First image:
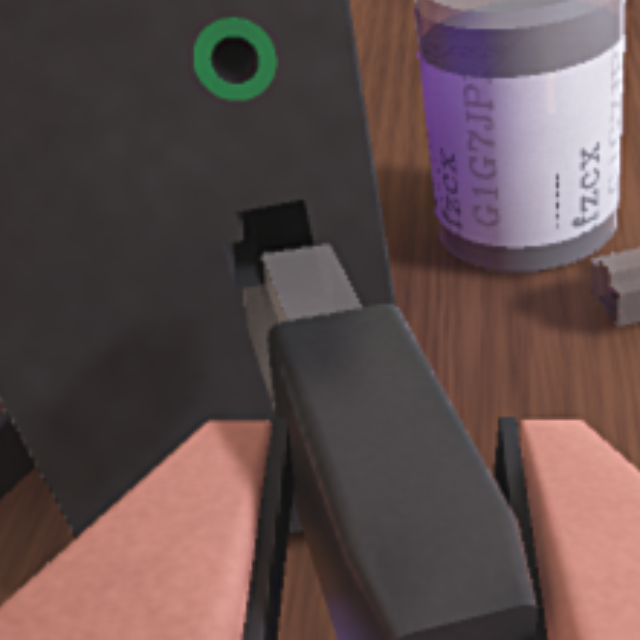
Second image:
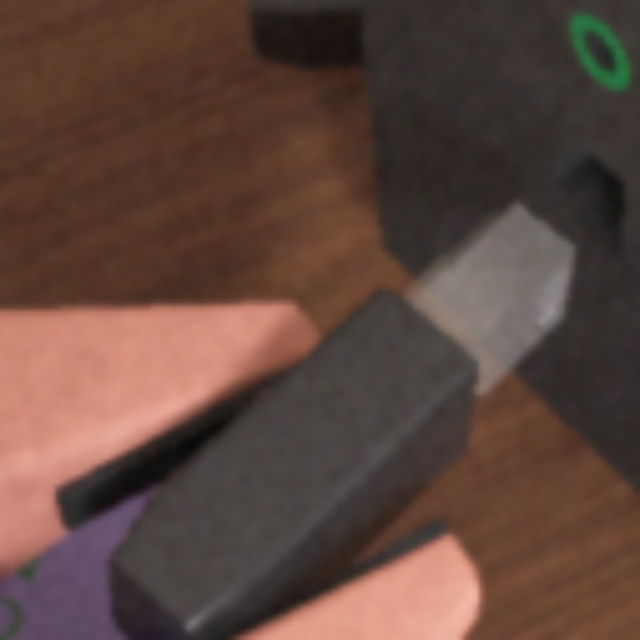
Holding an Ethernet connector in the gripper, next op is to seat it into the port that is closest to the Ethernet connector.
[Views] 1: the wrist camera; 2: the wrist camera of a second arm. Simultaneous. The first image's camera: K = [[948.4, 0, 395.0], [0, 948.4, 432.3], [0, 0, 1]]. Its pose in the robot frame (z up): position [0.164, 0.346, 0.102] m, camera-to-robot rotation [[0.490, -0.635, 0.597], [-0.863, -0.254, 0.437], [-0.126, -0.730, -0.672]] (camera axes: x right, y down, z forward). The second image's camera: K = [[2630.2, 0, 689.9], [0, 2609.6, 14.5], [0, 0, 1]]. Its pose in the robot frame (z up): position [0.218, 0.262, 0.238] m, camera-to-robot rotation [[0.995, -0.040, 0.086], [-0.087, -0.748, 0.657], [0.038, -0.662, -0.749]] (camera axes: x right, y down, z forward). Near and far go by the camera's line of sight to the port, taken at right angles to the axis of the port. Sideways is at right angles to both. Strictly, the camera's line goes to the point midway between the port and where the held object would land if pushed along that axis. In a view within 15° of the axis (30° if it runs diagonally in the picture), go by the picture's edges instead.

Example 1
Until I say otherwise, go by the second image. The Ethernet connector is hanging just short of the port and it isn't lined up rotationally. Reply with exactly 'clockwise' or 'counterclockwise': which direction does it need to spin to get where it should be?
counterclockwise

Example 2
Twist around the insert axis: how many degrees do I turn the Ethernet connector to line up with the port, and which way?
7.0°, counterclockwise

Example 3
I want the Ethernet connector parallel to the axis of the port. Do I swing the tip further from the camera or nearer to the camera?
nearer

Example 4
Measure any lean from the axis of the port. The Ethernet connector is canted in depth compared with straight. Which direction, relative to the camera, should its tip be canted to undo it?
Toward the camera

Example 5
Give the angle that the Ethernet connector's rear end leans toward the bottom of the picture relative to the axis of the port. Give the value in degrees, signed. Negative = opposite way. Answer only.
7.5

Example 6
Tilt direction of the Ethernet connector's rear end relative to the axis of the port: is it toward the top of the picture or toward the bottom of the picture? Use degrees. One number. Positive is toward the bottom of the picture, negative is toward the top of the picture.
7.5

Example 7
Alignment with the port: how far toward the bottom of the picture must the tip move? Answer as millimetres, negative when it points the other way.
-1

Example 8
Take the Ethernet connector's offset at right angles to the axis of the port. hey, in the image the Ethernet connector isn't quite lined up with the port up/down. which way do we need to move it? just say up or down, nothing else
up

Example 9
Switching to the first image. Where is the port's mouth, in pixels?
(282, 256)

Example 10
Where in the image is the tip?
(300, 299)

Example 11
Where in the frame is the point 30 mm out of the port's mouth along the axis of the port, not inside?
(303, 448)

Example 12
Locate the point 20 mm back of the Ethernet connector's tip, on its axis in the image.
(351, 423)

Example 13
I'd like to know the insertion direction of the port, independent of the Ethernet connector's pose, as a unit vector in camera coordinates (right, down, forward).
[-0.15, -0.66, 0.74]

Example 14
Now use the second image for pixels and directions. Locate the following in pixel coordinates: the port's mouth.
(597, 201)

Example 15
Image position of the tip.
(542, 258)

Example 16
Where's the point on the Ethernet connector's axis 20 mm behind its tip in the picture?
(387, 405)

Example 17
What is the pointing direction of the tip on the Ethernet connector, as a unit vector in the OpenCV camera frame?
[0.62, -0.57, 0.54]

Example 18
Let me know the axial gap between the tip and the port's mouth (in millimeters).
7

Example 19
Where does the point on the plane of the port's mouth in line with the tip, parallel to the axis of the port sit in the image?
(606, 214)

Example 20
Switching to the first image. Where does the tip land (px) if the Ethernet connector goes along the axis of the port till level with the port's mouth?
(295, 260)

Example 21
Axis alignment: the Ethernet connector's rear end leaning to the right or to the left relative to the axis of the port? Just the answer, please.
right

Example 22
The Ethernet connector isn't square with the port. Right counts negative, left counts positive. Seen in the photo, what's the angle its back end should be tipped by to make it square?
8.6°
